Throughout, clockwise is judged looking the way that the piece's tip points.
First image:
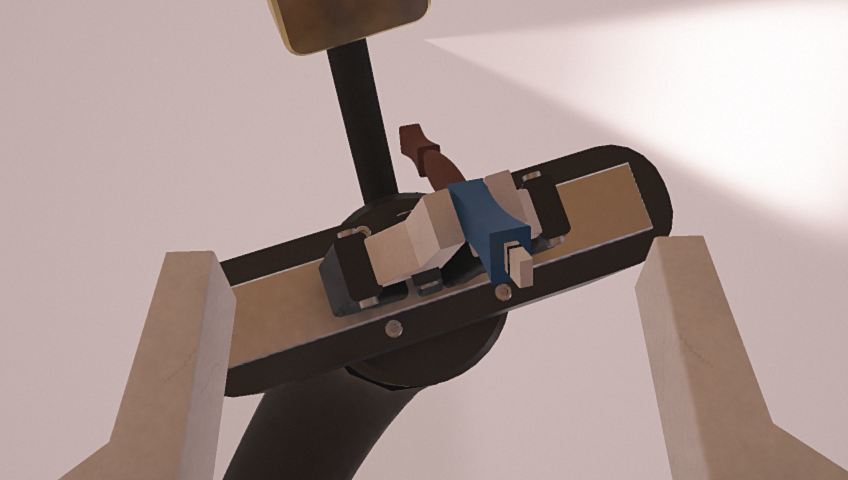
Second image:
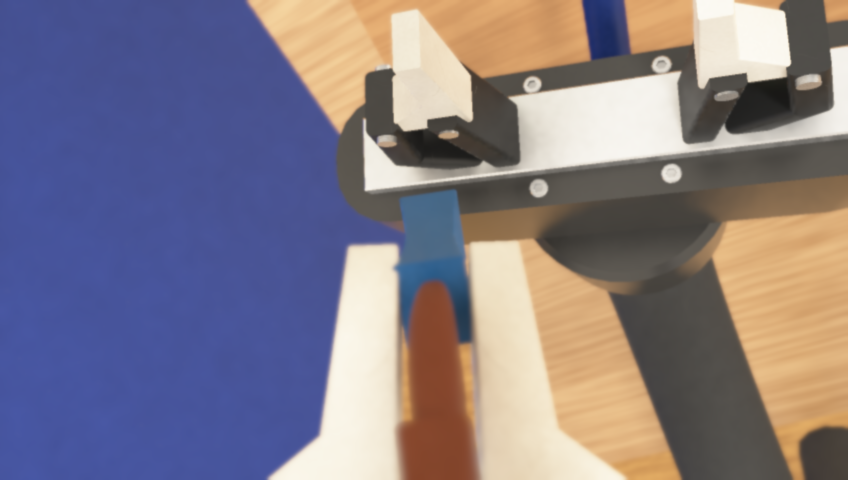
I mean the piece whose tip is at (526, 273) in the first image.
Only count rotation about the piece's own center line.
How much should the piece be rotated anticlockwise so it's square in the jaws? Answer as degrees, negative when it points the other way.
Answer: -7

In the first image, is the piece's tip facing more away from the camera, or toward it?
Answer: toward
